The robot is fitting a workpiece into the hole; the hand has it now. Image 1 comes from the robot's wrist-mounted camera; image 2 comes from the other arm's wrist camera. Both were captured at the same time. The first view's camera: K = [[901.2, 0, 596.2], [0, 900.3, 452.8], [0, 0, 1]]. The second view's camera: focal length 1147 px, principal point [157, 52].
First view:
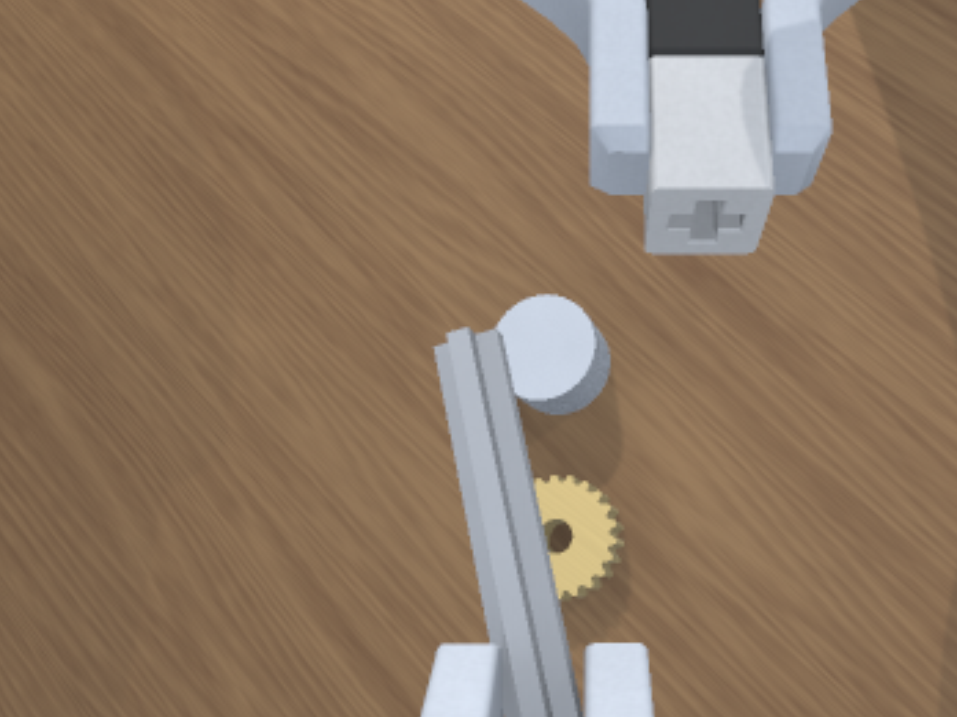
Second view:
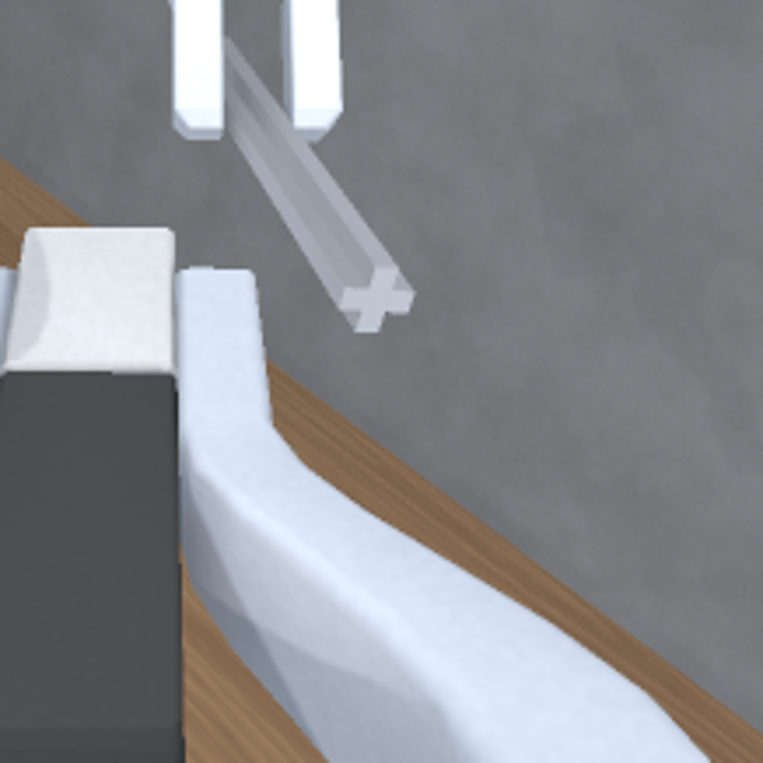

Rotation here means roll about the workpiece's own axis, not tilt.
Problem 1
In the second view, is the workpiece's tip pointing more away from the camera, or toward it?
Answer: Toward
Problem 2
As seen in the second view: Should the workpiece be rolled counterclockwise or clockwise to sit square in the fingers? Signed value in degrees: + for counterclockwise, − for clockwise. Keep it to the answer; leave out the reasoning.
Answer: 11.9
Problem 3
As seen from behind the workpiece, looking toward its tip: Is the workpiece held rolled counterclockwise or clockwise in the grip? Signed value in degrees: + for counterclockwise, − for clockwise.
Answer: 11.9
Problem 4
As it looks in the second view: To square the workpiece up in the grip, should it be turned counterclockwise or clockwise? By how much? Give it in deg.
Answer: 11.9 degrees counterclockwise
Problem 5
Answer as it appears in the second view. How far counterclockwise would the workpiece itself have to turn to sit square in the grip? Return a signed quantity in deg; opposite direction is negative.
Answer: 11.9
